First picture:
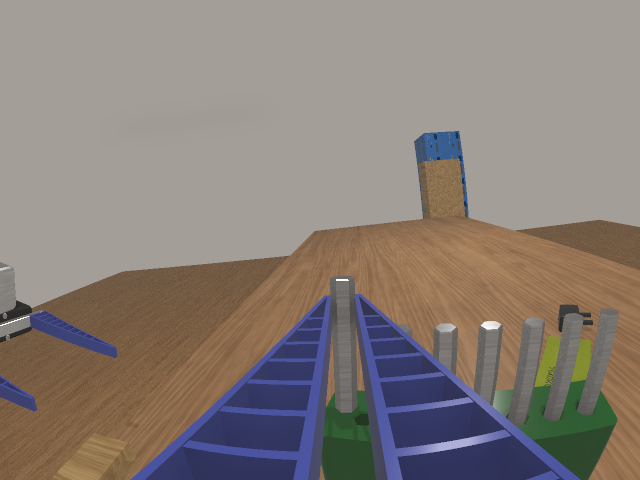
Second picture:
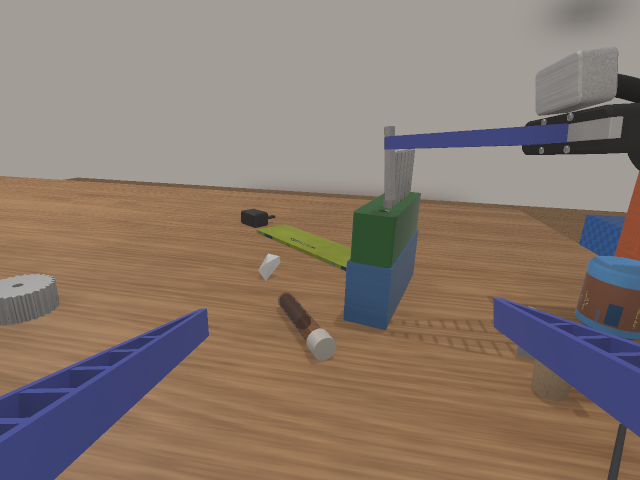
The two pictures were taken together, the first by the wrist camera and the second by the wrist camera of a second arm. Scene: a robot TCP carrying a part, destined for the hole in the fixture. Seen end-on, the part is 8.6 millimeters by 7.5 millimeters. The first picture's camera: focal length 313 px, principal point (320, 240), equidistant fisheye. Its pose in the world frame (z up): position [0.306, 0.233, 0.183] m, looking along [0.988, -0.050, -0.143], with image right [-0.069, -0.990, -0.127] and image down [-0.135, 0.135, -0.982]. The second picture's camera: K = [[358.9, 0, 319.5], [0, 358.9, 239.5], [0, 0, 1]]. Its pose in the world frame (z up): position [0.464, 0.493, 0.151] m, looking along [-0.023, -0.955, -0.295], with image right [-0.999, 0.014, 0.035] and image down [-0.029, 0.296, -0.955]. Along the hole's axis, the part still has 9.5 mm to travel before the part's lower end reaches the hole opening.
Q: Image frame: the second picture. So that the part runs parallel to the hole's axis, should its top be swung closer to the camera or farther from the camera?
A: Closer
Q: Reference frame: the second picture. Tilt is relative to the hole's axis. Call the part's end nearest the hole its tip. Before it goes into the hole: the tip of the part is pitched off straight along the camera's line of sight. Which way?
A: Toward the lens
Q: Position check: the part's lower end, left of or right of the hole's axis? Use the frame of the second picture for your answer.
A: Right
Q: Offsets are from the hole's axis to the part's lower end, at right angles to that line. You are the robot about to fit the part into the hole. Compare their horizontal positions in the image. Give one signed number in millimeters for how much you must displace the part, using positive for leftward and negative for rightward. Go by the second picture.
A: +4 mm
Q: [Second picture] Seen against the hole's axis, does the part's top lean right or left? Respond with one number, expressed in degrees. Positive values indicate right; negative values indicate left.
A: -5.2
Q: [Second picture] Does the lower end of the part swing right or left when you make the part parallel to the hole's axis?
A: Left
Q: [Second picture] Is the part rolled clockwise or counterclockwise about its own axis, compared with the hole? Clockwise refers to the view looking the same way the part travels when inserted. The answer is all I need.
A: Counterclockwise
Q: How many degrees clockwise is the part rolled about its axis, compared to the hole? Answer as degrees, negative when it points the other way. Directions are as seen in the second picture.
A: -17.1
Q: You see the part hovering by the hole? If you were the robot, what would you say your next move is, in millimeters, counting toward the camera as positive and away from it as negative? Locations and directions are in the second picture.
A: -6 mm
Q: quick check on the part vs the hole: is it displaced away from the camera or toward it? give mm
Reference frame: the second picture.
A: toward the camera, 6 mm
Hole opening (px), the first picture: (364, 418)
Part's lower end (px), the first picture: (346, 408)
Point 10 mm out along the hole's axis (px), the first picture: (362, 400)
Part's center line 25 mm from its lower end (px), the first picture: (344, 353)
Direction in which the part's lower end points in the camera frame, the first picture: [0.05, 1.00, 0.06]
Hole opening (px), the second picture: (383, 210)
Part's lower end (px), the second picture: (389, 200)
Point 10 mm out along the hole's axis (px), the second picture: (384, 198)
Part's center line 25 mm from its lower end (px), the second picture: (389, 166)
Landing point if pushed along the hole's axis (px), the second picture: (388, 212)
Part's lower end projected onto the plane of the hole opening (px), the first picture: (348, 425)
